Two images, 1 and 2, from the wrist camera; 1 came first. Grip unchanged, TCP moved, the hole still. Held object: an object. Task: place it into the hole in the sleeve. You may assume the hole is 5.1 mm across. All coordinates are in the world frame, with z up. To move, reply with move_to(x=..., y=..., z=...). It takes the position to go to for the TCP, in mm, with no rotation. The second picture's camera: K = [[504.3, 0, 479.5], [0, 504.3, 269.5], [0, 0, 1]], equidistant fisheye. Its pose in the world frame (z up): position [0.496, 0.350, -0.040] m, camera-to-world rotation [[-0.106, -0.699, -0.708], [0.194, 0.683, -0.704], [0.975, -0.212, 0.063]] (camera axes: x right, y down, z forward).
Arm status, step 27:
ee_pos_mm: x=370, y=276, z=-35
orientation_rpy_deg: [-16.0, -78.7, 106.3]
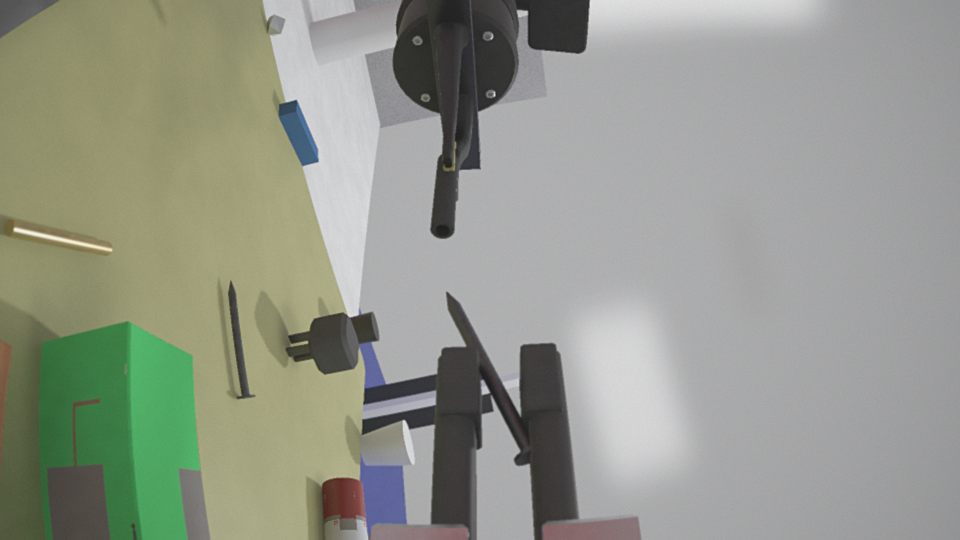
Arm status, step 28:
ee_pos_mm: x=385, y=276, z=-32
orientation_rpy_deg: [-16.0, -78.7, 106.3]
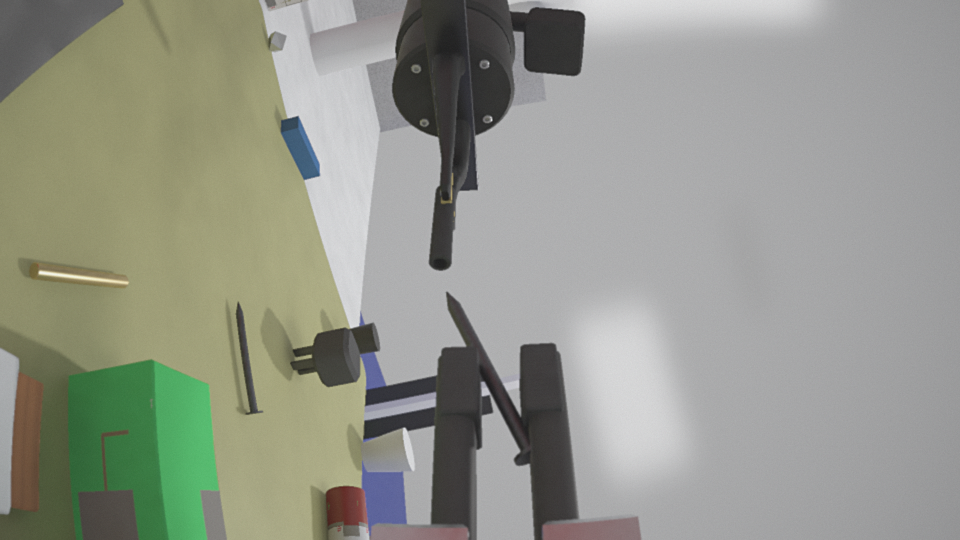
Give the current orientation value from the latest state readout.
[-16.0, -78.7, 106.3]
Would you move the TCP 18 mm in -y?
move_to(x=385, y=258, z=-32)
